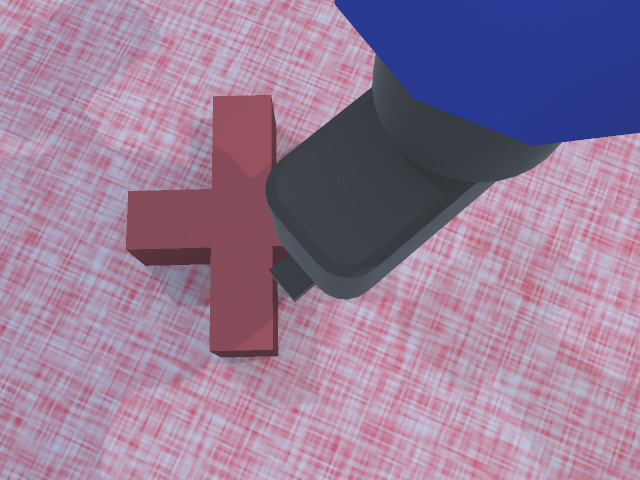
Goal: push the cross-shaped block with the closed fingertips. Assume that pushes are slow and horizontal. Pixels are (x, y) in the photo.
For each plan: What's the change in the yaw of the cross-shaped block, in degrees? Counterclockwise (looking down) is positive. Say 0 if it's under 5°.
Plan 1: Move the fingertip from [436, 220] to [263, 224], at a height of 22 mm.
0
